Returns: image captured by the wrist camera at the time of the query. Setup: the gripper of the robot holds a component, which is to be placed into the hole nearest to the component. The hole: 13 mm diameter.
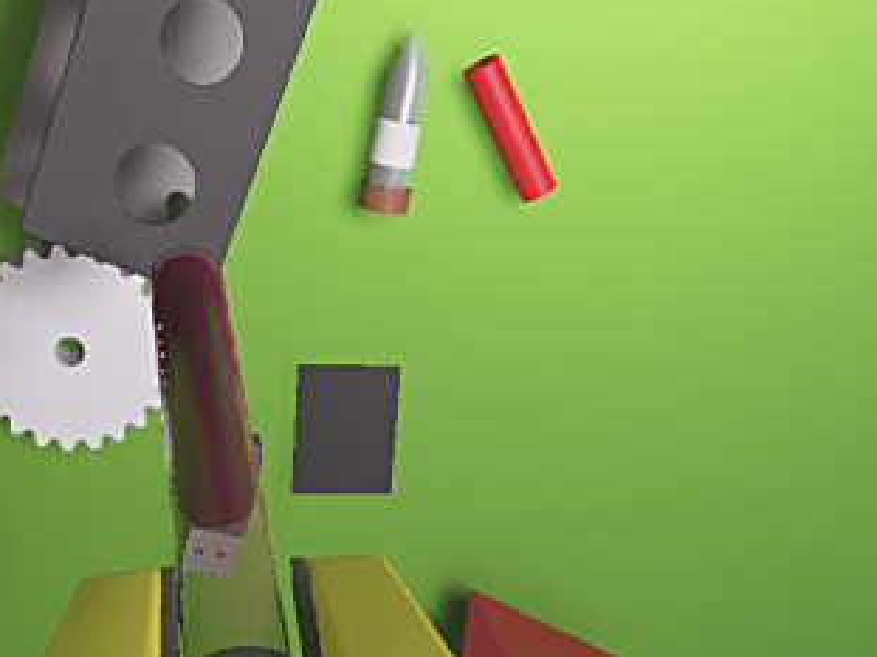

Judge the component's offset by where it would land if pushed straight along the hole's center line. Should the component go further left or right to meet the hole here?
left
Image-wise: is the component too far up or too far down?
Too far down
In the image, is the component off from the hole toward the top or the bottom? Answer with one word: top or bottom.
bottom
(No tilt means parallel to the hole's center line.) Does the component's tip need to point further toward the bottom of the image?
Yes
